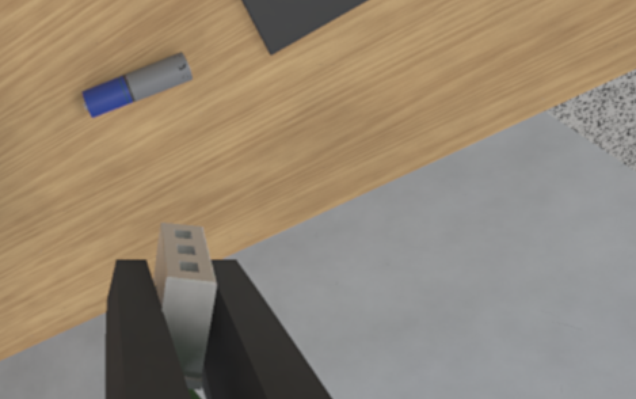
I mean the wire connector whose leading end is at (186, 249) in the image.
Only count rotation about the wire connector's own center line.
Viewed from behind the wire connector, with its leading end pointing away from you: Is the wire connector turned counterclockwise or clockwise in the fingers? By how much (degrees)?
12 deg counterclockwise
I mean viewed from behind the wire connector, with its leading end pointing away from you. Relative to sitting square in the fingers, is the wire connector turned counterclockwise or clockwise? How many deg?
12 deg counterclockwise
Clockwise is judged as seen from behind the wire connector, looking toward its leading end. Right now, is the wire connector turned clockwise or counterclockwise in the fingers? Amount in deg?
12 deg counterclockwise
